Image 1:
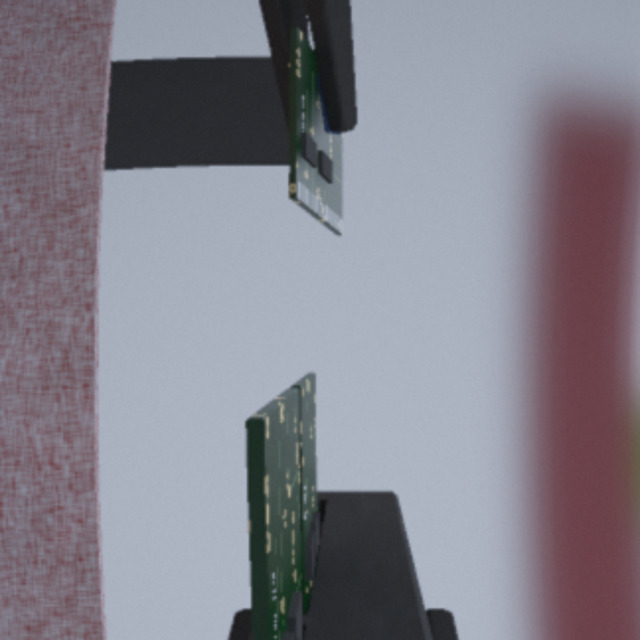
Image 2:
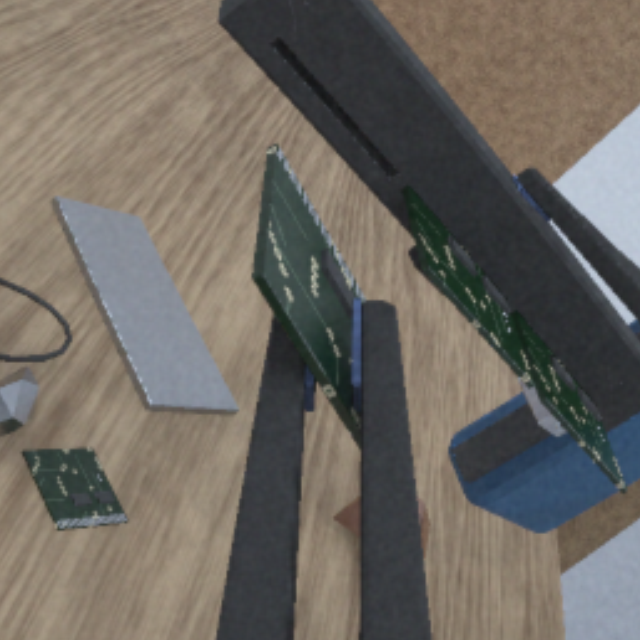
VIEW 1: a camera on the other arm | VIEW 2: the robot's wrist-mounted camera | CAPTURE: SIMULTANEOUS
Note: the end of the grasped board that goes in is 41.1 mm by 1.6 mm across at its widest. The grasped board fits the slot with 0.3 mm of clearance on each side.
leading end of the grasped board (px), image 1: [318, 219]
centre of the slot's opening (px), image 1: [319, 516]
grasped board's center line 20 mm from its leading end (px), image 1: [318, 136]
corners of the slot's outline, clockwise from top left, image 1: [318, 498], [327, 498], [320, 539], [308, 539]
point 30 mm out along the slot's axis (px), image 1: [318, 381]
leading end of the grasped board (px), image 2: [334, 252]
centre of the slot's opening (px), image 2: [336, 110]
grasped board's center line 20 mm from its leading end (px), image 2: [335, 321]
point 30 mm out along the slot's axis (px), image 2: [346, 174]
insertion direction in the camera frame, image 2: [-0.07, -0.54, 0.84]
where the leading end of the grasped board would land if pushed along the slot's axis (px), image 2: [315, 87]
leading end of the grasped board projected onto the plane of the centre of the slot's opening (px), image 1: [320, 509]
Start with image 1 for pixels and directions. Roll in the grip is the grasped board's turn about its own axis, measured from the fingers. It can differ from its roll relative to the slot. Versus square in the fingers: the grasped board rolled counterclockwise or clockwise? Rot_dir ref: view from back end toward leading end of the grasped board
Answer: counterclockwise
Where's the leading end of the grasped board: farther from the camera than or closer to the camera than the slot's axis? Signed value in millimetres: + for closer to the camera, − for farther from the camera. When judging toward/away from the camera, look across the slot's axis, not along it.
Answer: -7
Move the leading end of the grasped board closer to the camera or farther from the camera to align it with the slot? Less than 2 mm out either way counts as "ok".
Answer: closer
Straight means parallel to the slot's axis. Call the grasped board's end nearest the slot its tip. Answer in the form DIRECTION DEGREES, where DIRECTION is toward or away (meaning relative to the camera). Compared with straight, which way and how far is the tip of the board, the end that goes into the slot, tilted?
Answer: toward 4
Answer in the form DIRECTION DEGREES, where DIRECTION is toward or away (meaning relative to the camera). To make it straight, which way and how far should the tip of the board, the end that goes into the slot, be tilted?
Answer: away 4
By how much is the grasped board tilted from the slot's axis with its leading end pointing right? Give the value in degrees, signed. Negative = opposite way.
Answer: 0
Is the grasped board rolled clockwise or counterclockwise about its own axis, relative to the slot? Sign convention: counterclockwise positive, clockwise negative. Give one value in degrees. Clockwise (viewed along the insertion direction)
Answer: -12
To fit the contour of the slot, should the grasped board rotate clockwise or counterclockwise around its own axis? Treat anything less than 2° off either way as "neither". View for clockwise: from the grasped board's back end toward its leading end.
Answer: counterclockwise
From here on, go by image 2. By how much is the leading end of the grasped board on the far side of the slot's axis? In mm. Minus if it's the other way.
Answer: -6
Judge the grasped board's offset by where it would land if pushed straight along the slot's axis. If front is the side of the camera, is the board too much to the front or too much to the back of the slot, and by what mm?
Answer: Too much to the front, 6 mm.
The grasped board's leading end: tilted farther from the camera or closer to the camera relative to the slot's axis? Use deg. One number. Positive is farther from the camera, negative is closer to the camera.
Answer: 3
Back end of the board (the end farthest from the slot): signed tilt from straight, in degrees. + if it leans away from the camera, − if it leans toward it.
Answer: -3°
